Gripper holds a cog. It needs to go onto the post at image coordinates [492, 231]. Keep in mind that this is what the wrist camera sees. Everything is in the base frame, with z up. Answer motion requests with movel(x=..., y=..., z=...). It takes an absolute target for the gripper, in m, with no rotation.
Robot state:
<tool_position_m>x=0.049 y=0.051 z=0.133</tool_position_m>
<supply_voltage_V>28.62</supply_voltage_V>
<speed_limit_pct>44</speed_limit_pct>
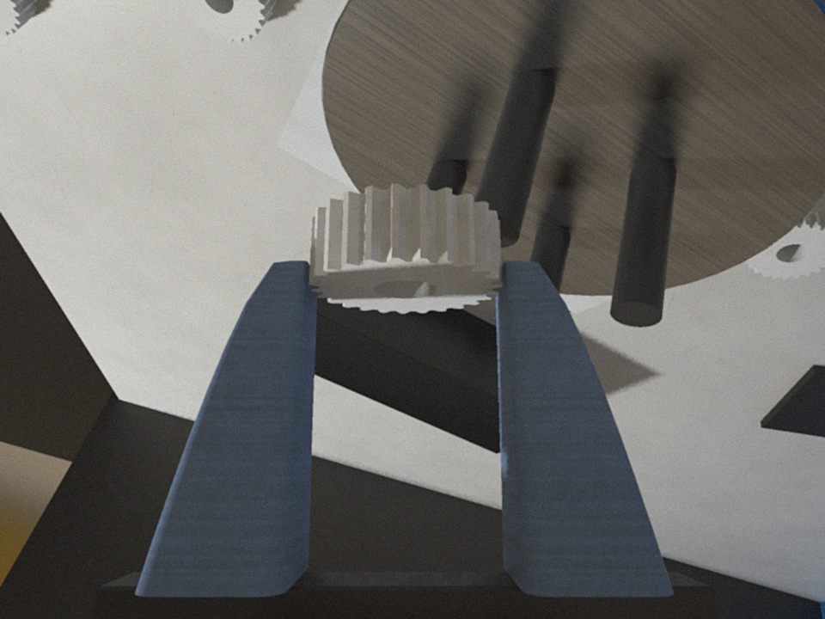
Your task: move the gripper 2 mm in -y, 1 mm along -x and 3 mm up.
movel(x=0.048, y=0.049, z=0.136)
